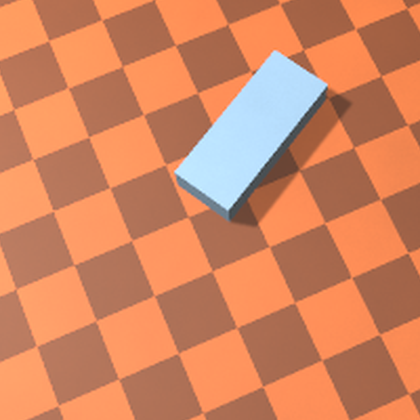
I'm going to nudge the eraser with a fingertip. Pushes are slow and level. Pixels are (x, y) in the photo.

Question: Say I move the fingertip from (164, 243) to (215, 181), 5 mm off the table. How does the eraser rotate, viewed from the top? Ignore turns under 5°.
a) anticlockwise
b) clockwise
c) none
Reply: c

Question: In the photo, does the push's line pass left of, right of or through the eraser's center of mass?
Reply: Through it

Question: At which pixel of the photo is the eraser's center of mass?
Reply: (252, 135)
